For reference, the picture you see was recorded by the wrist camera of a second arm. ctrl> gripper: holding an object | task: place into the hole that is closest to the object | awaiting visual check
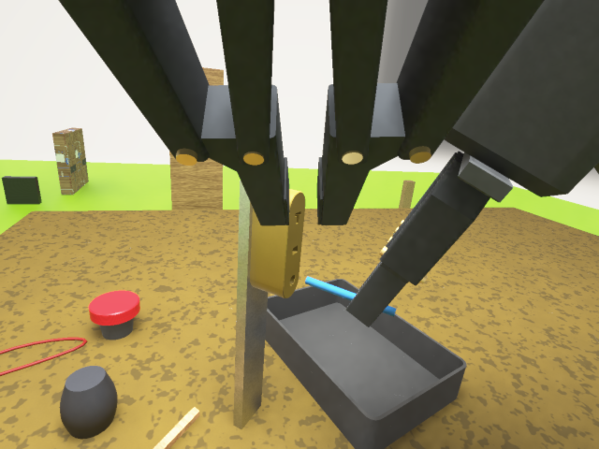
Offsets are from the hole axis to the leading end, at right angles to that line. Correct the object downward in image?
Yes
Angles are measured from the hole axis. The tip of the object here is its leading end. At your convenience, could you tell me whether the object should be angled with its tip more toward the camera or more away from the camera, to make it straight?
Away
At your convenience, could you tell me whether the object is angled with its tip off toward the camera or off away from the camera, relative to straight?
Toward
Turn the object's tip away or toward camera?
away
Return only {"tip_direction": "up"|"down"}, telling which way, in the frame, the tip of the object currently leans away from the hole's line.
{"tip_direction": "up"}
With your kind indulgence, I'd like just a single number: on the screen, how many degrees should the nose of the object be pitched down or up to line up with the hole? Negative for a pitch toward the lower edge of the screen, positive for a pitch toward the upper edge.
-2°
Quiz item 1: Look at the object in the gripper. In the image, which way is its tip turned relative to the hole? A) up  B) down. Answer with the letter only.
A
